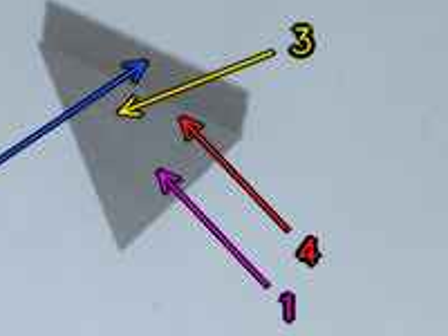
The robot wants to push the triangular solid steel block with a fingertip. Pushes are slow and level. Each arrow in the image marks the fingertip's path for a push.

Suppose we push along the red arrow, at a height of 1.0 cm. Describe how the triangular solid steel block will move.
It slides, and turns counterclockwise by about 30° (seen from above).
